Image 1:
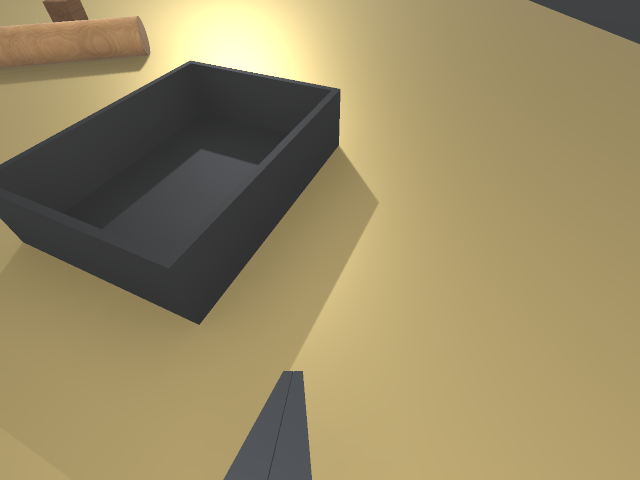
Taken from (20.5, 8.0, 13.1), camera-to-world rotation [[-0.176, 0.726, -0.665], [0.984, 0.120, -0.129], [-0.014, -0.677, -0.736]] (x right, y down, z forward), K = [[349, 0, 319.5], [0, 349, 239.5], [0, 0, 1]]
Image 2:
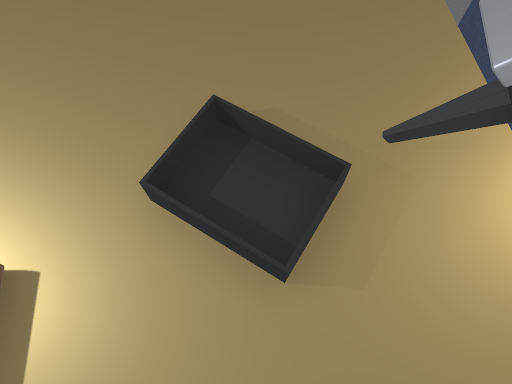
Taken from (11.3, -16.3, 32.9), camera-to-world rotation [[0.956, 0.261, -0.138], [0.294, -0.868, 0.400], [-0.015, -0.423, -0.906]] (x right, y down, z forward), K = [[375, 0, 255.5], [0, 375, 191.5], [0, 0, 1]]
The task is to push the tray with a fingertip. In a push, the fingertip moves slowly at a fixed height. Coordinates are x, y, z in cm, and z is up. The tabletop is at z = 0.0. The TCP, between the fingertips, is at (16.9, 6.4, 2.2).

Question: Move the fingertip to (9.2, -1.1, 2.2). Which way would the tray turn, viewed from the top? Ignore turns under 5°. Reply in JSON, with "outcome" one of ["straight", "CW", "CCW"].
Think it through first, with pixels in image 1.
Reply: The push goes from (293, 391) to (177, 201).
In image 1, it goes mostly up.
The center of mass is at (196, 169). Projected to the push's height, it's at (192, 156).
The push's line passes left of the center of mass.
Pushing up, left of the center of mass, turns it clockwise.
Answer: {"outcome": "CW"}
